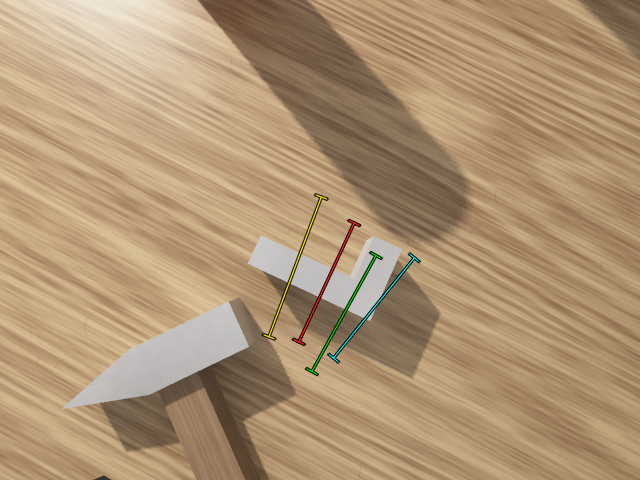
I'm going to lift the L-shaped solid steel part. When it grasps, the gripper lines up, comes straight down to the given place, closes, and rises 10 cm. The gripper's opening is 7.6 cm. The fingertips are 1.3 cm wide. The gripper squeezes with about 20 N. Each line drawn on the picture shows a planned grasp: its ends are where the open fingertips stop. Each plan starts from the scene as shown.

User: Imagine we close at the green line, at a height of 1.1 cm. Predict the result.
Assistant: A finger hits the L-shaped solid steel part on the way in.

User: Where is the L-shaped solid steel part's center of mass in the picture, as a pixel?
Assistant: (330, 273)

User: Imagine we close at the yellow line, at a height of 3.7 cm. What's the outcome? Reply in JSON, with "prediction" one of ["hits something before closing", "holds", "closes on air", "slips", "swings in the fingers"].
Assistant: {"prediction": "closes on air"}

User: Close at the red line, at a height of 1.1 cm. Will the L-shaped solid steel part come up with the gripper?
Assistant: Yes
